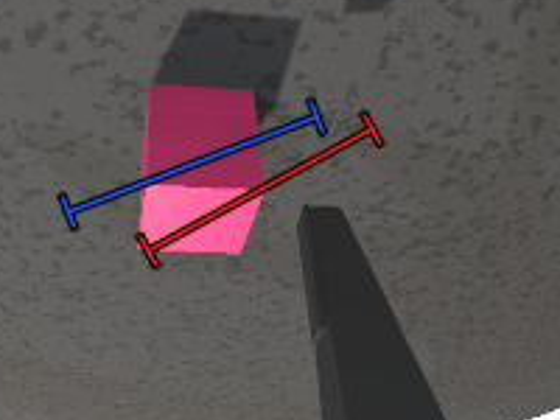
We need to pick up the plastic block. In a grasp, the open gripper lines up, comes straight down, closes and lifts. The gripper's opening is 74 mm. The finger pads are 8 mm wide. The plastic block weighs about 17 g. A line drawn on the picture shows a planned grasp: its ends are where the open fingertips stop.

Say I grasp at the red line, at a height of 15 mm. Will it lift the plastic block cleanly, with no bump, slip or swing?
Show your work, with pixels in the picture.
Open fingertips: (148, 250) and (372, 129)
Way in: clear.
The fingers overlap it by 13 mm from their tips.
They meet a corner or a slope.
That's too steep for friction to hold.
Answer: No.
